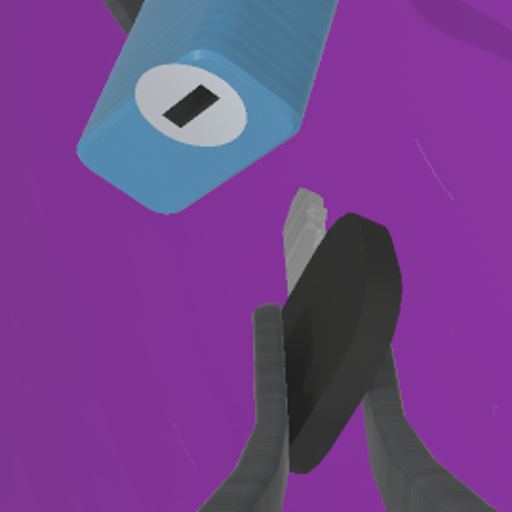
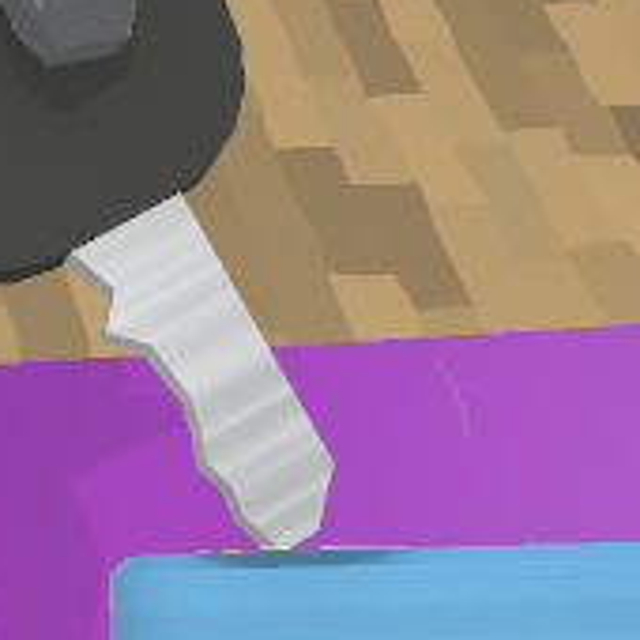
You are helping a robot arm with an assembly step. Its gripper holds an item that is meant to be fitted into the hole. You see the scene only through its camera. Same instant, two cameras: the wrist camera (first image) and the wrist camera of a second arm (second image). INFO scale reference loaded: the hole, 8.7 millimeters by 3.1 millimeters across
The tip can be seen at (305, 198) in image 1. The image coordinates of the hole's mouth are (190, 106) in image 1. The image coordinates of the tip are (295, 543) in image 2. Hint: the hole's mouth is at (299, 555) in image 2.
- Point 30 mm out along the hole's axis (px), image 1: (113, 303)
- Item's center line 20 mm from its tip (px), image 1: (315, 276)
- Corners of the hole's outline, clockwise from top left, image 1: (161, 114), (201, 83), (220, 98), (180, 128)
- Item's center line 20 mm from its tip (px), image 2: (123, 243)
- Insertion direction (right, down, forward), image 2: [0.03, 1.00, 0.08]
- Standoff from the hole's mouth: 1.6 mm
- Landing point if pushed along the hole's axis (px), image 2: (296, 570)
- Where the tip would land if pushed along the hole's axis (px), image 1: (307, 189)

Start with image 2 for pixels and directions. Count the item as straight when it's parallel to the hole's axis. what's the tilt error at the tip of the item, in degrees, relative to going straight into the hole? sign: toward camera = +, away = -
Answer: -5°

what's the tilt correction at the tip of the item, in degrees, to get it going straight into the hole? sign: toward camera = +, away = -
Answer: +5°

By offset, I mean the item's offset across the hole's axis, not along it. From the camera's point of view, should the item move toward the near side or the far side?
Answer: Toward the near side.

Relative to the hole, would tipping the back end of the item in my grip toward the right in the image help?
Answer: Yes

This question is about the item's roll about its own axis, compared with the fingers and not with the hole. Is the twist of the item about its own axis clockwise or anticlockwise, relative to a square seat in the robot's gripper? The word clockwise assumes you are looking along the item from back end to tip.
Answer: Clockwise

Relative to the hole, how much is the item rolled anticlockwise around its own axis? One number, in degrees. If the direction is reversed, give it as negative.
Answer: +15
